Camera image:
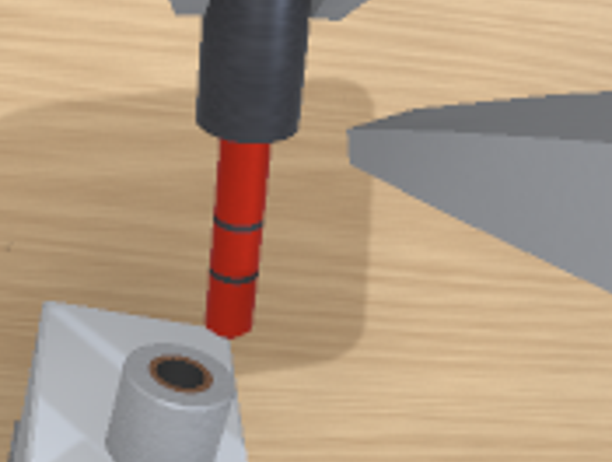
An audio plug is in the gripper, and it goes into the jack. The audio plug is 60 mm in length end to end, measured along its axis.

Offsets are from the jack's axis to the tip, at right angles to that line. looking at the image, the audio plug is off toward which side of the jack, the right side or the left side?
the right side

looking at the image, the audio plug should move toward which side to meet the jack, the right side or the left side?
the left side

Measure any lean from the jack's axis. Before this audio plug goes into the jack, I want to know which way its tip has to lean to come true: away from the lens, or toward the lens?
Toward the lens

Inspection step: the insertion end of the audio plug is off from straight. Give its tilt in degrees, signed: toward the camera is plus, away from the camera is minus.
-5°

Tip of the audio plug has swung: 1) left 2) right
2
